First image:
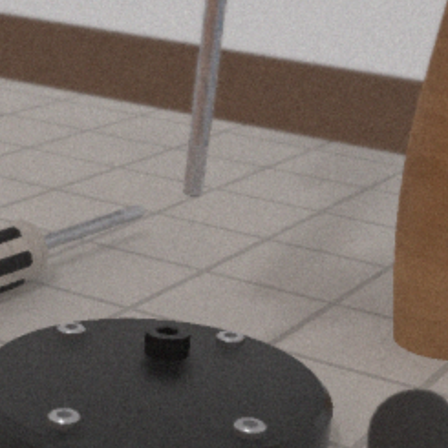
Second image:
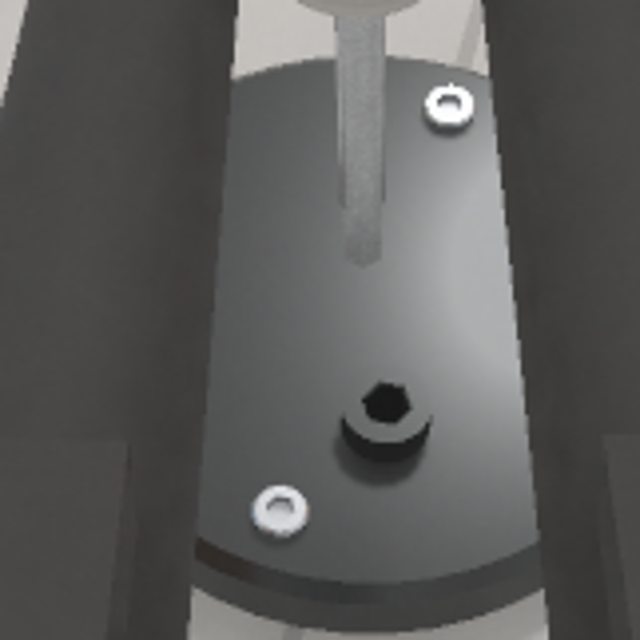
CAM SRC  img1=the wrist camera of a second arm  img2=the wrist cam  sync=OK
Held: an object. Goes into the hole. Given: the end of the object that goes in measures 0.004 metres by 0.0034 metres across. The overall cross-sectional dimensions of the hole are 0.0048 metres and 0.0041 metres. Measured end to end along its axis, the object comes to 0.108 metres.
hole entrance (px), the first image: [168, 330]
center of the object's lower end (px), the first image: [192, 194]
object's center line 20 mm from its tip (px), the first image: [205, 91]
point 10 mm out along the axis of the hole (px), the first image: [171, 284]
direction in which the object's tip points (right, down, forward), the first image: [-0.10, 0.94, 0.33]
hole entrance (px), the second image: [386, 403]
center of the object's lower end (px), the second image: [363, 250]
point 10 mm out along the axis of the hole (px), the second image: [390, 358]
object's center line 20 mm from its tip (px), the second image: [361, 139]
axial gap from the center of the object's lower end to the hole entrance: 29.2 mm
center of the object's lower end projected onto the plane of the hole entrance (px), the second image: [356, 392]
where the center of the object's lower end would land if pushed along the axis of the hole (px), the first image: [181, 335]
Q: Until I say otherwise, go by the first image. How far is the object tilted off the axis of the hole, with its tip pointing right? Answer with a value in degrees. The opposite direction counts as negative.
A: -2
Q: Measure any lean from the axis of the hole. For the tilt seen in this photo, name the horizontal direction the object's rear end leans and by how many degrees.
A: Right, 2°
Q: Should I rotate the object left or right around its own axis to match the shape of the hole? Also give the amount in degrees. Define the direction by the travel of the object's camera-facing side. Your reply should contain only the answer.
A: 18° right
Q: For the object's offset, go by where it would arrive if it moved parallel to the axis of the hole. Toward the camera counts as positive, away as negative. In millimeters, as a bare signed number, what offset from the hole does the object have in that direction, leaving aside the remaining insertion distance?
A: 1.9
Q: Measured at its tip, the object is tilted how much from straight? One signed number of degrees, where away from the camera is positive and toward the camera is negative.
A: -2°
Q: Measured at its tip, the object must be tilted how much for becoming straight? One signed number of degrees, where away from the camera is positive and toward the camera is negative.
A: +2°
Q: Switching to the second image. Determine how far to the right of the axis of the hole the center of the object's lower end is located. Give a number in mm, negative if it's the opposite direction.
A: -3.1
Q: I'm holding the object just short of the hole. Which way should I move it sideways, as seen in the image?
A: Right.
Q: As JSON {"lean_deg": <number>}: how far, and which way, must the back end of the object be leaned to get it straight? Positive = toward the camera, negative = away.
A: {"lean_deg": -2}
